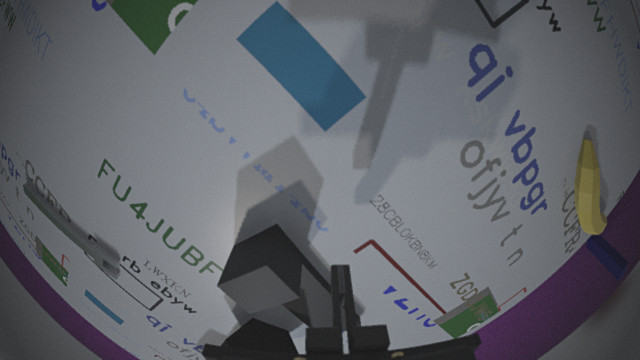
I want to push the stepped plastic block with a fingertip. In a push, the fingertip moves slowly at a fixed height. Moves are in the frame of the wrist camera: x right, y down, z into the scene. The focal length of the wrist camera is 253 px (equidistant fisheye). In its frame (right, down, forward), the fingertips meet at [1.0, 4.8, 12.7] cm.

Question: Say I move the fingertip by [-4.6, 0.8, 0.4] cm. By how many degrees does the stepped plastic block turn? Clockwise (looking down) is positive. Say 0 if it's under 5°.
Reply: -21

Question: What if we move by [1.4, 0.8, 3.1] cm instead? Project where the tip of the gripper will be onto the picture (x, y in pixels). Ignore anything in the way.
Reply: [357, 265]

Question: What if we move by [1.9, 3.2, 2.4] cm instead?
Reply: [364, 301]

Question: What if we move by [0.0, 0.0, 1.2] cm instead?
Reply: [338, 263]
